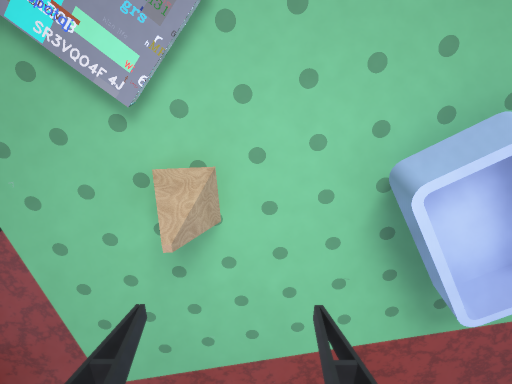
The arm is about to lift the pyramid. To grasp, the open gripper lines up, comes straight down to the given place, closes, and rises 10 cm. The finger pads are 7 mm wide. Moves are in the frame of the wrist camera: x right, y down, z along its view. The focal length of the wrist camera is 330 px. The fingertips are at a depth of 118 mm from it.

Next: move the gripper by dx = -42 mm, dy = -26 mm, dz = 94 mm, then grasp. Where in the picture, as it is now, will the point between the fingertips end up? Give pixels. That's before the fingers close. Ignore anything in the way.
(175, 218)

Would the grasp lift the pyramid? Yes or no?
Yes

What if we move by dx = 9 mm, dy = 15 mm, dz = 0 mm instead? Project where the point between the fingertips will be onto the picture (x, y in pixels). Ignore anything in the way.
(255, 352)

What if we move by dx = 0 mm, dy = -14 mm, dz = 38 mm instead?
(236, 253)
